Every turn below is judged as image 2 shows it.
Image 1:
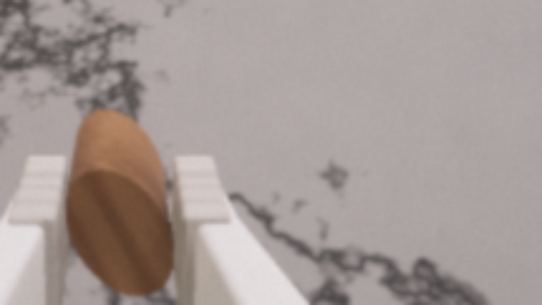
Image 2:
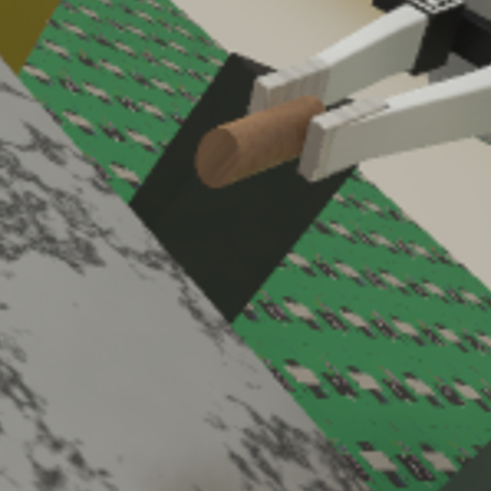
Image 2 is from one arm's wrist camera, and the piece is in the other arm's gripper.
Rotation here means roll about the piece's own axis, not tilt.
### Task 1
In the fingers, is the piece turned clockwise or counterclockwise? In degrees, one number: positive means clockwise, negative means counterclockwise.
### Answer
28
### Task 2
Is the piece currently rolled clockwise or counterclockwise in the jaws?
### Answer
clockwise
